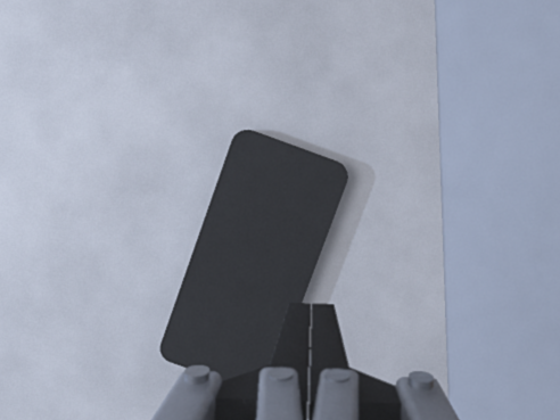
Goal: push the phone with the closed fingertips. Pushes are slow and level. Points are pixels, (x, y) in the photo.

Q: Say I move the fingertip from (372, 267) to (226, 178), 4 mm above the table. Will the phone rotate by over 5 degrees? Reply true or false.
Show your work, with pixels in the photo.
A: In the photo, it goes mostly left.
The center of mass is at (253, 262).
The push's line passes above the center of mass.
Pushing left, above the center of mass, turns it counterclockwise.
Answer: true
